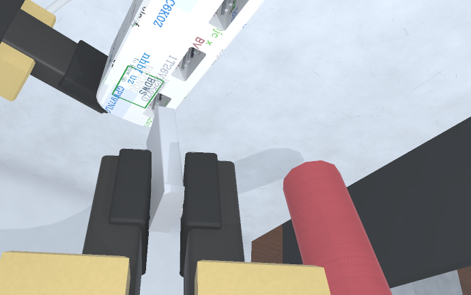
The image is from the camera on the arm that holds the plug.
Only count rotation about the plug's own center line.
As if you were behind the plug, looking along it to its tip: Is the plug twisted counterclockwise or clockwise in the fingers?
clockwise

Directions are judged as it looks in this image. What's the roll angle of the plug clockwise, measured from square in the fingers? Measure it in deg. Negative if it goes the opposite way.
13

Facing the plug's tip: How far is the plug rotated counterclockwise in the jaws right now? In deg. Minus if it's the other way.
13
